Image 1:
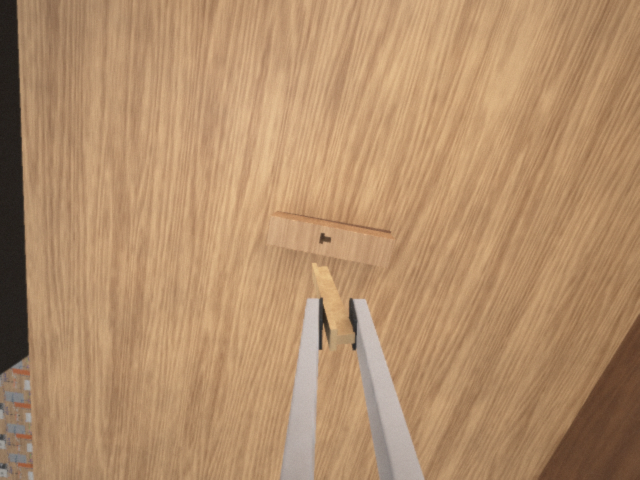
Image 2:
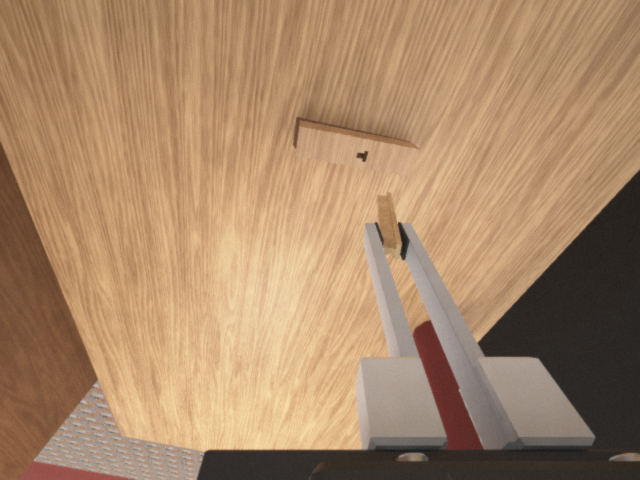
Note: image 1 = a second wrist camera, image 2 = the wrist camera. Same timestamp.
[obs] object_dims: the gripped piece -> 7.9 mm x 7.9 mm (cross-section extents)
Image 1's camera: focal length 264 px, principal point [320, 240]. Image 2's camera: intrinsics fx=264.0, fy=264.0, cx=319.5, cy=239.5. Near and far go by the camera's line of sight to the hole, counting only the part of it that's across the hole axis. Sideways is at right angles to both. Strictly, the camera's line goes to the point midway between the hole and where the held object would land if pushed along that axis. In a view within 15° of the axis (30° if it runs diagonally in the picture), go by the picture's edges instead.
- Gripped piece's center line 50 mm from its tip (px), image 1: [338, 325]
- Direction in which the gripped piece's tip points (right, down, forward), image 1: [-0.13, -0.27, 0.95]
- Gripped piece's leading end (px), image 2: [383, 198]
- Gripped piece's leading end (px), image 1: [319, 269]
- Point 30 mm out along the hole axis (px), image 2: [368, 167]

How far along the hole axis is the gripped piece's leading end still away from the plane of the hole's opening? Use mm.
Hard to tell at this size: about 71 to 94 mm. A closer look would settle it.
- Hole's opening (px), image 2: [361, 155]

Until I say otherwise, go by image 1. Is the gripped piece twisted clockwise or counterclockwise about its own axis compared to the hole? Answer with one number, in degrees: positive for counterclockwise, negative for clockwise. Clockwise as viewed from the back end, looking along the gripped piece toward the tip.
10.6

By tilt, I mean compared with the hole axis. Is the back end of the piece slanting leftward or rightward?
It slants rightward.
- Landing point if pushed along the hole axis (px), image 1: [324, 235]
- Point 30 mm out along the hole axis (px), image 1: [323, 249]
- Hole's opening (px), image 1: [325, 239]

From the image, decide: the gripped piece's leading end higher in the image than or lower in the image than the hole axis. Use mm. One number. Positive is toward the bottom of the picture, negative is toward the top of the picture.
-2.8

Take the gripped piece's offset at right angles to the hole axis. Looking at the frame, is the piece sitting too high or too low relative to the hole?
Too high
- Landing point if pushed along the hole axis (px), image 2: [362, 159]

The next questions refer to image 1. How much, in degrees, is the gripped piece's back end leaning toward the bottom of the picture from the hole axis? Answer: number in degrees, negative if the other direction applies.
1.5

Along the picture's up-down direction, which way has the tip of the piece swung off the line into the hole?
Upward
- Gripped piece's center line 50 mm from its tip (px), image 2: [389, 242]

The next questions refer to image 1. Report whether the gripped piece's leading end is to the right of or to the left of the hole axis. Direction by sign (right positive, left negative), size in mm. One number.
-0.5
